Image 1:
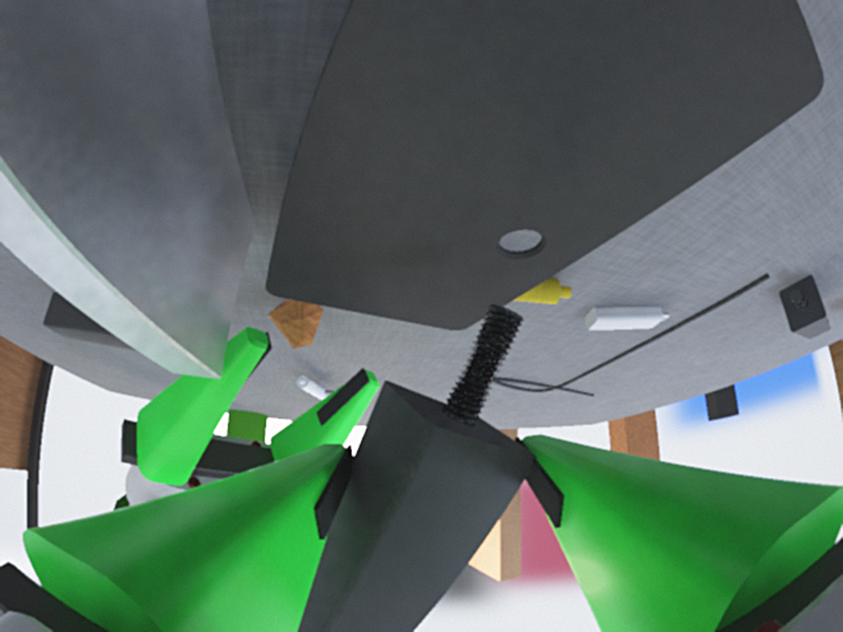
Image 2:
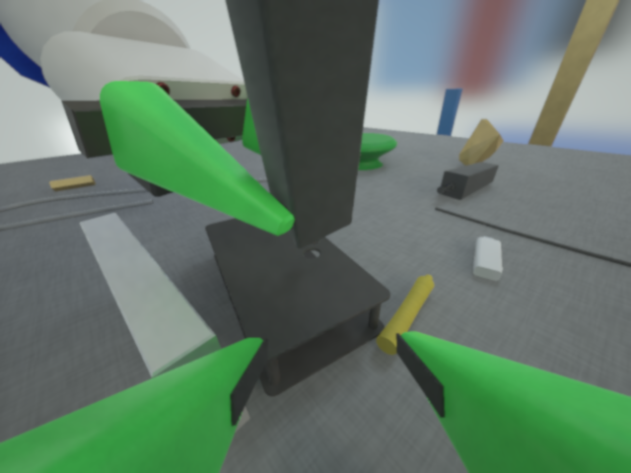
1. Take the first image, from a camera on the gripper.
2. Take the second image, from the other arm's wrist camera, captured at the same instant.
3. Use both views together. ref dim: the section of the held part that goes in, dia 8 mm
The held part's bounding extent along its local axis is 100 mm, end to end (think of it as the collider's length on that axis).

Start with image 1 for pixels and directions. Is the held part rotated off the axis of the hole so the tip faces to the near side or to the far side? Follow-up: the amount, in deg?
10.9° to the near side

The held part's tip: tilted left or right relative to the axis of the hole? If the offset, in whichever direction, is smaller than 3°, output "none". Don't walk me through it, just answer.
Right

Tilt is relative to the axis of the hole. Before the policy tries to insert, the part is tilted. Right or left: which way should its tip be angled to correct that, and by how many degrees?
Left, 29.6 degrees

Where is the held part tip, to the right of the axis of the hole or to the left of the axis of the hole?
Left

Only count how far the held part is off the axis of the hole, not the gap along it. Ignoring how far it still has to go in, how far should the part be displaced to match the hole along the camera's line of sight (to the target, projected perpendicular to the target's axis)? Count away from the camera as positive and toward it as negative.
-3.2 mm

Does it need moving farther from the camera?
No.

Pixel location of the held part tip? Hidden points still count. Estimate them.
(507, 311)

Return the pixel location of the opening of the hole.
(521, 245)

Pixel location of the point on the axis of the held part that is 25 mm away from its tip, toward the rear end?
(455, 423)

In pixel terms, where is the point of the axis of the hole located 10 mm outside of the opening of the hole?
(528, 286)

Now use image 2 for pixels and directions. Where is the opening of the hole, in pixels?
(311, 252)

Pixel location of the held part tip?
(313, 237)

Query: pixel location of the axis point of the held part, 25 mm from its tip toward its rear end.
(311, 210)

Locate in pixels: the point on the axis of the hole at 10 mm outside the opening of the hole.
(310, 237)

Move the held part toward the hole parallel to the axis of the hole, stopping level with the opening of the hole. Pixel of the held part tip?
(314, 258)

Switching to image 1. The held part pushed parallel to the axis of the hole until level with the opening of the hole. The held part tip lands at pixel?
(500, 256)

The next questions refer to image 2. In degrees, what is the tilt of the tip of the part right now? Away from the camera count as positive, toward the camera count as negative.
+31.4°

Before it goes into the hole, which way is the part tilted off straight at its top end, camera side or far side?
Camera side
